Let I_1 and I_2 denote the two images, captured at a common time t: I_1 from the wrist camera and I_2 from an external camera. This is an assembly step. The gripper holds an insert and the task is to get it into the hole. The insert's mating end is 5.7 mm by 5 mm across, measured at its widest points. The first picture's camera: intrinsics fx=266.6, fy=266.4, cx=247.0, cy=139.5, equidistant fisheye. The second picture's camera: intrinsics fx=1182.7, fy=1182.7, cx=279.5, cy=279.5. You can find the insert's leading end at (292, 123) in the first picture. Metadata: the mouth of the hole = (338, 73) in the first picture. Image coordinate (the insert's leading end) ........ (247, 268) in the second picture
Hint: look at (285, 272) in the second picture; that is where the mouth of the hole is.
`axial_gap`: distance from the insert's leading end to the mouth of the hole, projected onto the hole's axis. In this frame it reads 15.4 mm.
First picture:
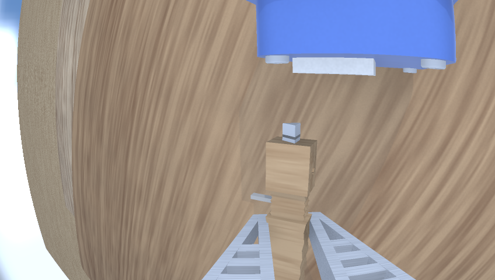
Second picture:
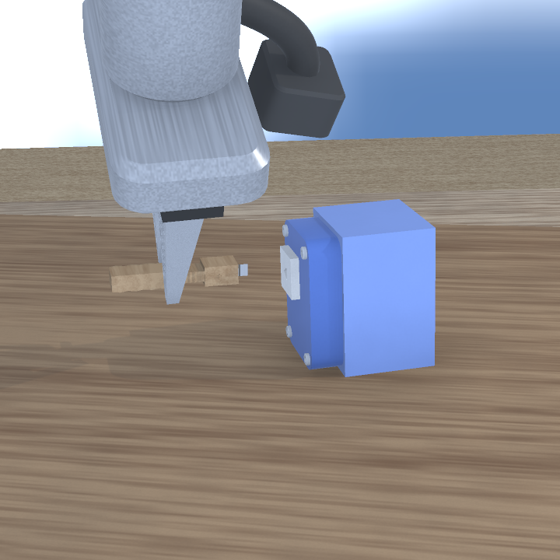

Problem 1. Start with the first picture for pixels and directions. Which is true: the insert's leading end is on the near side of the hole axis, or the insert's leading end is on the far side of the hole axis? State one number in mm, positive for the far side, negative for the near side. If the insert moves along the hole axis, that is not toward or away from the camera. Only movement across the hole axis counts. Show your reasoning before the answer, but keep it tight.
The first picture: tip at (292, 123), hole at (338, 73)
The second picture: tip at (247, 268), hole at (285, 272)
Let g be the gap along the axis, d the offset away from the first picture's camera, and s the offset to the right in the first picture
s ≈ -13.2 mm
In the first picture it looks 15.4 mm out along the axis: 1.0 g + 0.01 d = 15.4
In the second picture it looks -3.9 mm across the axis (down is positive): 0.83 d + 0.55 s = -3.9
Solving: g = 15.4 mm, d = 4.0 mm
So: 4.0
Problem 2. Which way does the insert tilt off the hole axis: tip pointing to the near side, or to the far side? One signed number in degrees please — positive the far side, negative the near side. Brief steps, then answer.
If it were straight, the insert would be seen about 100° from end-on
It's seen about 99° from end-on
Its tail end leans 100 - 99 = 1° to the near side, so its tip points to the far side
So: 1
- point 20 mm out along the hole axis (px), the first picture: (336, 143)
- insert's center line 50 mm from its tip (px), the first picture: (286, 258)
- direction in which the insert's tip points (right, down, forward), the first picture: [-0.01, -0.98, -0.22]
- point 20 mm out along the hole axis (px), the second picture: (243, 277)
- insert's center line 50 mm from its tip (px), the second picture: (140, 277)
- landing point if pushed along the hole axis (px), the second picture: (279, 265)
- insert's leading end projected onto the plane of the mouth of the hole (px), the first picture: (292, 73)
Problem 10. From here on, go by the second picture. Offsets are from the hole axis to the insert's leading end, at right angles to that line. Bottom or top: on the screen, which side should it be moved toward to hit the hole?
bottom
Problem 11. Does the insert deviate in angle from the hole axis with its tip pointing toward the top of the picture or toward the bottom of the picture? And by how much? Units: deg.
down, 1 degree
